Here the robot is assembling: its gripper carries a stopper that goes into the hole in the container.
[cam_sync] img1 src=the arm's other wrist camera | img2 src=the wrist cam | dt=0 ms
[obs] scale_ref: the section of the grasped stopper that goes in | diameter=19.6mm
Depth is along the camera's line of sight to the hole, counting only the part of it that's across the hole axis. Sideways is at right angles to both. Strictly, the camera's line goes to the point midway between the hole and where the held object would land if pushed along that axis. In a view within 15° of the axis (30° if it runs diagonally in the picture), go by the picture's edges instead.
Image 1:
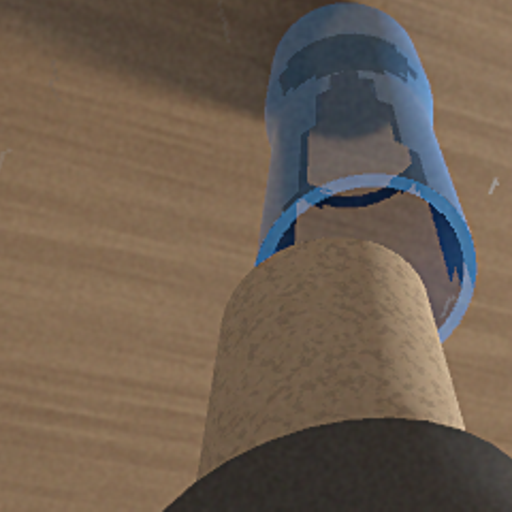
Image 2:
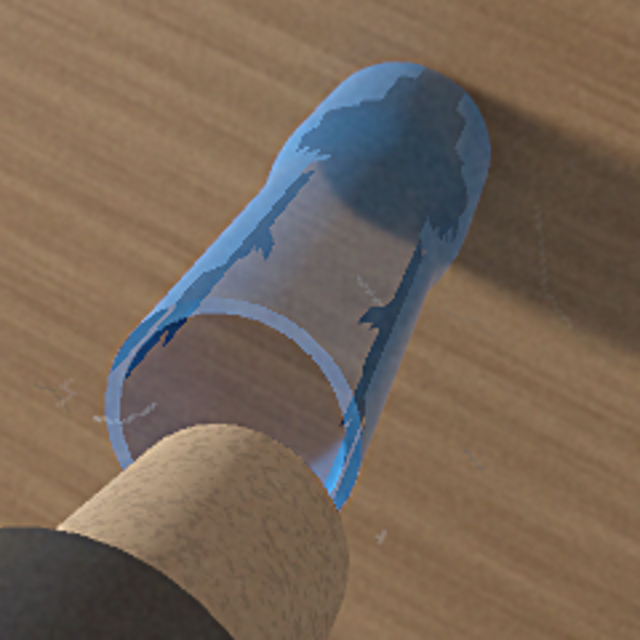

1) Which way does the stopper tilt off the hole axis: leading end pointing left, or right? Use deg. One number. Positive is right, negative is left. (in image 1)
-1
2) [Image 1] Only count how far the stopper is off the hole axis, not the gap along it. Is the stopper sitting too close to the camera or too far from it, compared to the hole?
Too close
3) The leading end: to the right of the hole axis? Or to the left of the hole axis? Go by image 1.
left
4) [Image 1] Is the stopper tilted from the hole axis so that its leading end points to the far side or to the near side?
near side
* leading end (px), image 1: x=328, y=325
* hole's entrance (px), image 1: x=368, y=277
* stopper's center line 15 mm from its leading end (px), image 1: x=335, y=448
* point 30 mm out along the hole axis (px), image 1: x=387, y=459
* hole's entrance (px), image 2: x=230, y=425
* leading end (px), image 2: x=228, y=546
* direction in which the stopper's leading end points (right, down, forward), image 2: [0.28, -0.02, 0.96]
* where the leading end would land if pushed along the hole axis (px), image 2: x=276, y=455
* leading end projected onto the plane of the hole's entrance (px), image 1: x=327, y=262
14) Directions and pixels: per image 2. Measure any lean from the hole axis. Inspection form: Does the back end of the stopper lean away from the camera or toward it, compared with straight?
The back end leans 7° toward the camera.
